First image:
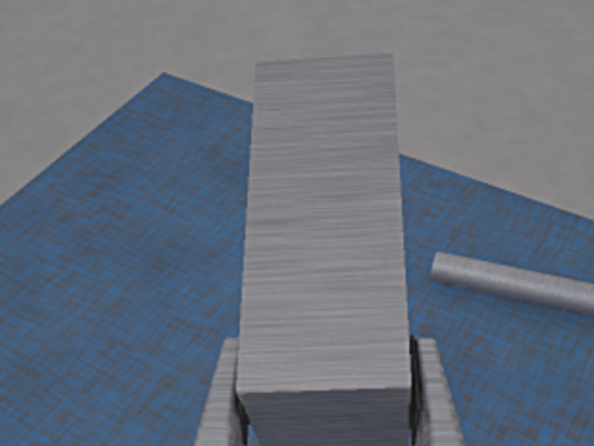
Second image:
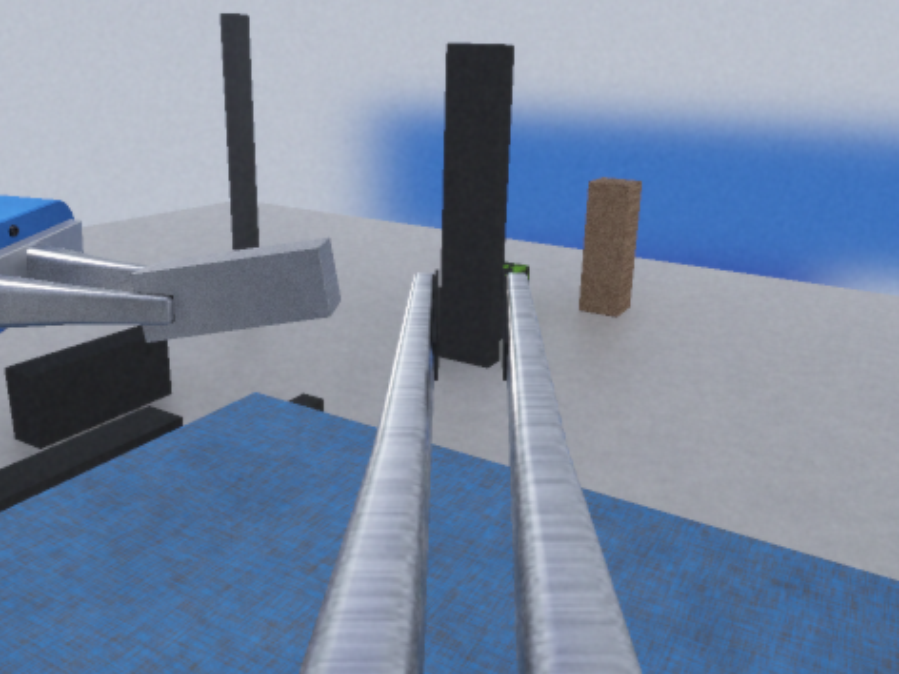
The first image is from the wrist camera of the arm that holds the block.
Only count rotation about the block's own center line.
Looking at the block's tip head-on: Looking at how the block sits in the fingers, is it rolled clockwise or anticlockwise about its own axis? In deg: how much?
clockwise, 4°
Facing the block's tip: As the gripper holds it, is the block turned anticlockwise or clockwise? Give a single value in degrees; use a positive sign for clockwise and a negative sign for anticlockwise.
4
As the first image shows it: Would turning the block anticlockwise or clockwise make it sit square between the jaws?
clockwise
